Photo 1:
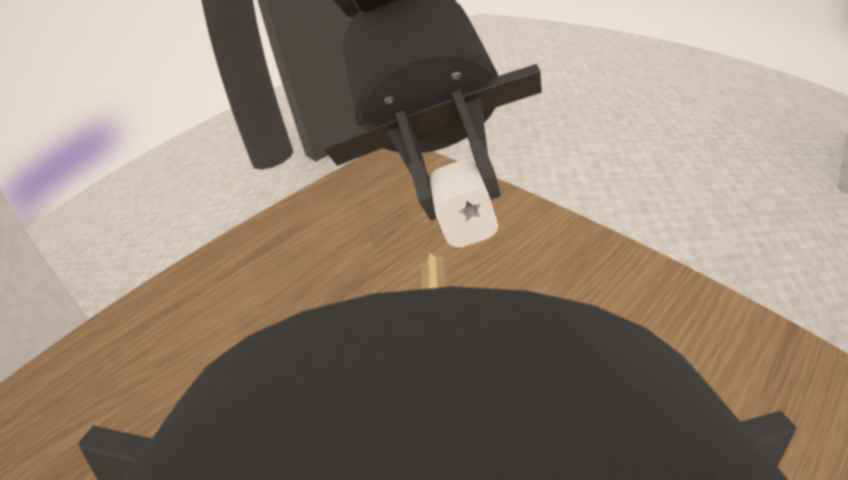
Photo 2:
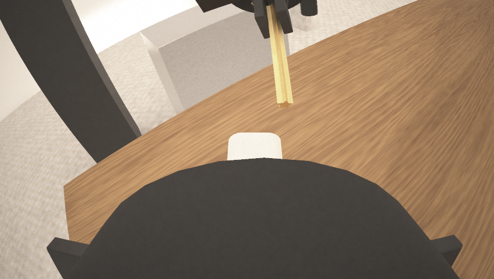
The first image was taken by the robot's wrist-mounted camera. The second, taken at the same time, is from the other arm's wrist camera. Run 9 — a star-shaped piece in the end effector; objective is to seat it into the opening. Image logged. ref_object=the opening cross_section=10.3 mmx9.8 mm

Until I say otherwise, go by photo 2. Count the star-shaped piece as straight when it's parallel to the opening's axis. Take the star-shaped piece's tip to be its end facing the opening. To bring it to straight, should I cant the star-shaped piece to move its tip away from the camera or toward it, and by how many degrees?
Tip toward the camera, 17°
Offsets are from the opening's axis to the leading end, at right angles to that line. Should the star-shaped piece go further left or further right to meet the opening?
left
